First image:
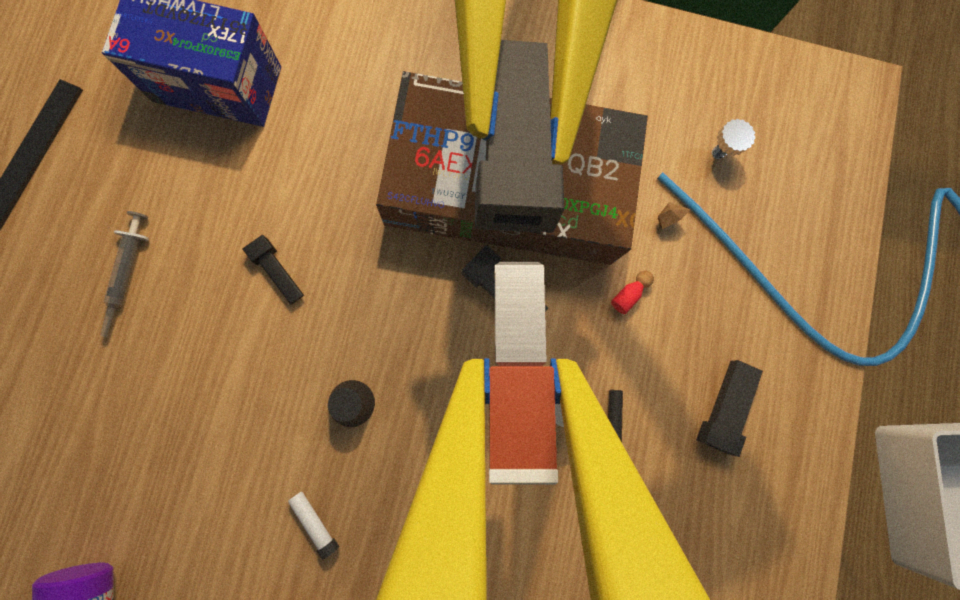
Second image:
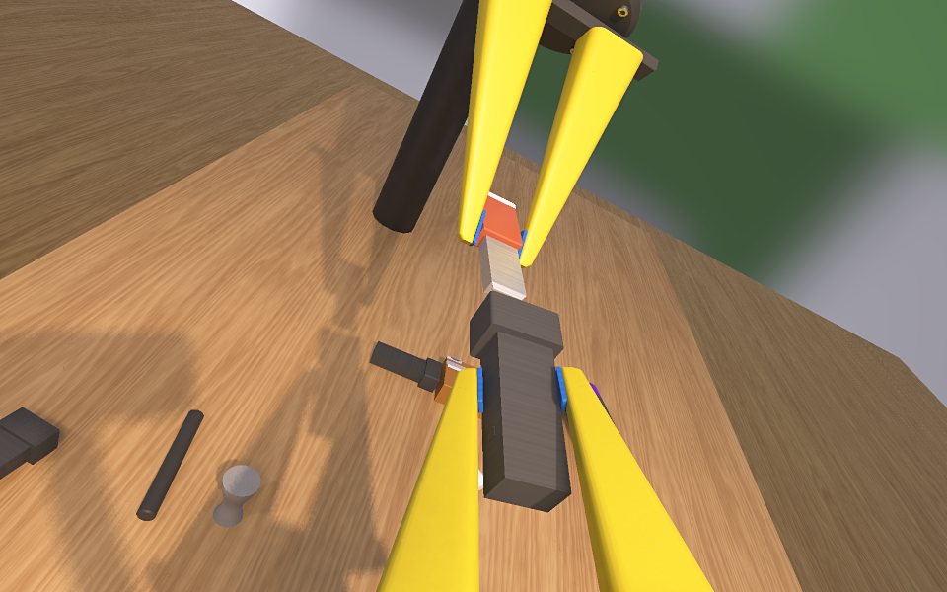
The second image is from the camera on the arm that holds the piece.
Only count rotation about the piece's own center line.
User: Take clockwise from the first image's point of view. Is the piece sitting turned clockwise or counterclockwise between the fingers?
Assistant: counterclockwise
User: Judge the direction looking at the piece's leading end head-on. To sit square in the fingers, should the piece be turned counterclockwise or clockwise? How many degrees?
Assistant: clockwise, 27 deg
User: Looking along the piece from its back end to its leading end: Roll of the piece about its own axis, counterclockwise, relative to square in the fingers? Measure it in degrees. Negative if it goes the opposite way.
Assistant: -27
